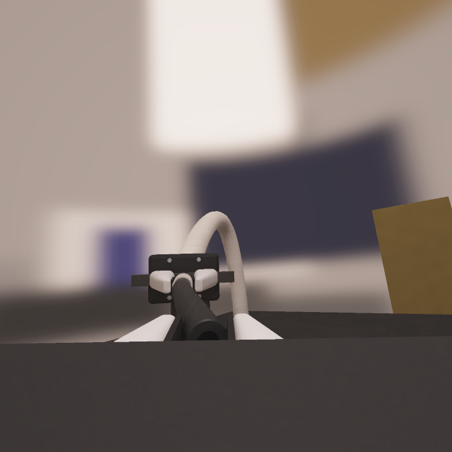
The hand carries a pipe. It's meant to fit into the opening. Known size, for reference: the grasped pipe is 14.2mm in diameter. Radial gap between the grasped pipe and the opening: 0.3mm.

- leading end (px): x=181, y=290
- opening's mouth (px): x=182, y=286
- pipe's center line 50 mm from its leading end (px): x=187, y=303
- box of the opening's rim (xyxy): [173, 277, 191, 295]
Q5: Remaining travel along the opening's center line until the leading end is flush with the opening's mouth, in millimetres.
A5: Hard to tell when looking along the axis: about 11 to 35 mm. A look from the side would settle it.
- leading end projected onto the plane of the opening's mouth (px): x=182, y=284
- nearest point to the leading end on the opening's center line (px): x=181, y=292
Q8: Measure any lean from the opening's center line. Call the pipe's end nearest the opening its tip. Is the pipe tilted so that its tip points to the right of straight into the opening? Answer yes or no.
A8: no
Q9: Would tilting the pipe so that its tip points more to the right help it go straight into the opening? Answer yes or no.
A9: yes
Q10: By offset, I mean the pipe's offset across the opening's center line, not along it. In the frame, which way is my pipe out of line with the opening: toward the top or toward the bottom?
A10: top
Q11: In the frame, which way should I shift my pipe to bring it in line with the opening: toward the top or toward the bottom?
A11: bottom
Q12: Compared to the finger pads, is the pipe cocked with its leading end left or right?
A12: left
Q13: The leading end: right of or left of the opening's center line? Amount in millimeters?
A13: left, 0.1 mm
